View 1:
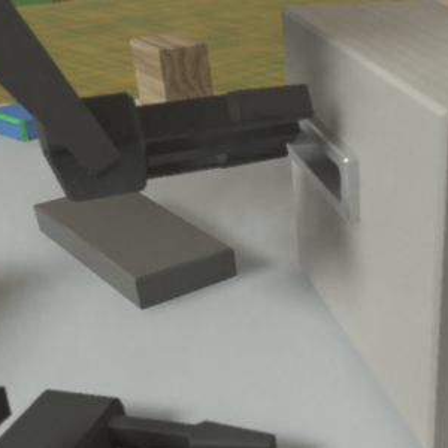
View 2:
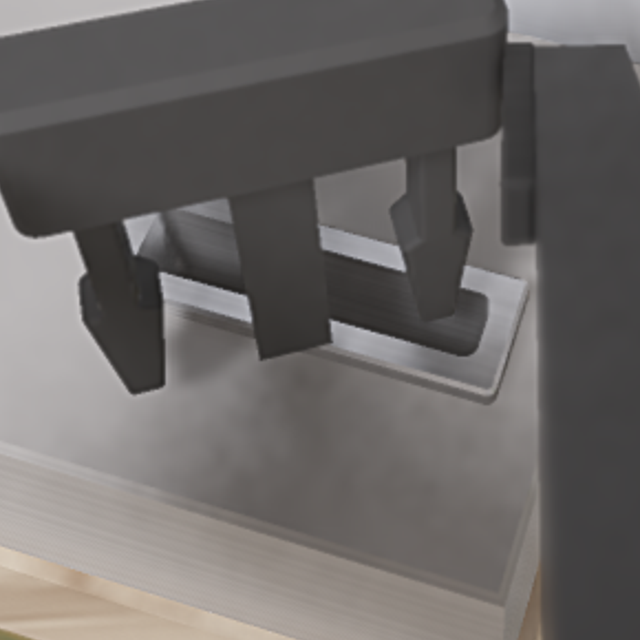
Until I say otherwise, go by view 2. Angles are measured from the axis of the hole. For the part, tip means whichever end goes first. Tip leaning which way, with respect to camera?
Toward the camera.
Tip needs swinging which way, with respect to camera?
Away from the camera.
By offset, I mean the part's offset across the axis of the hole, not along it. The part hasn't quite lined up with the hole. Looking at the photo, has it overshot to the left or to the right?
It has overshot to the left.
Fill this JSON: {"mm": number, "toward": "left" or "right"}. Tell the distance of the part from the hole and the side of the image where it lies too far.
{"mm": 2.8, "toward": "left"}
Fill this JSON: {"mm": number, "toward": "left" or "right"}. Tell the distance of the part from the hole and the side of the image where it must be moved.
{"mm": 2.8, "toward": "right"}
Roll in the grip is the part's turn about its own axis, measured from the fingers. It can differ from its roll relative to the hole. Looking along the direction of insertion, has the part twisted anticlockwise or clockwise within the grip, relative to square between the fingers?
anticlockwise
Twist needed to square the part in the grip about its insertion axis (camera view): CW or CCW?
CW
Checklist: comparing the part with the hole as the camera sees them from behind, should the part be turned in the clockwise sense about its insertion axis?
Yes
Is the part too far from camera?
No
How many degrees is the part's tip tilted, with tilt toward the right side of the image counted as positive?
-2°
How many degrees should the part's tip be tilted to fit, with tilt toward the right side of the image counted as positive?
2°
